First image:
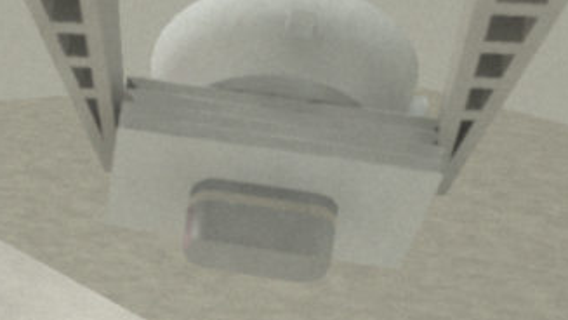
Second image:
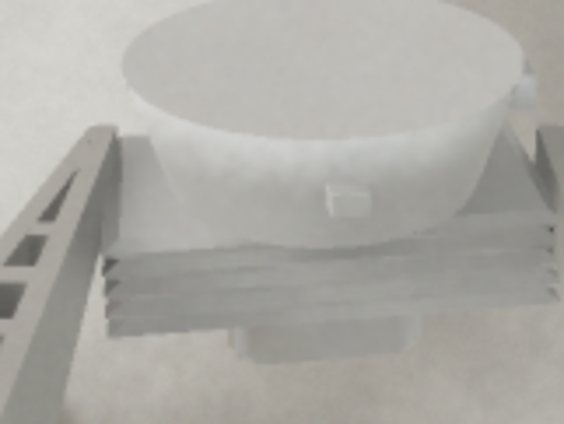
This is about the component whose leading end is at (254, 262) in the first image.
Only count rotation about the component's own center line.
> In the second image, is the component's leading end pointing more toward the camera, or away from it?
away
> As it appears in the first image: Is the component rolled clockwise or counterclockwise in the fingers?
clockwise
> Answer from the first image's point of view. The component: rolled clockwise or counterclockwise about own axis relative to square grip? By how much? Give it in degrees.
clockwise, 8 degrees
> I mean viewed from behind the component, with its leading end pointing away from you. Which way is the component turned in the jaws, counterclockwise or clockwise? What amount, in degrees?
counterclockwise, 8 degrees
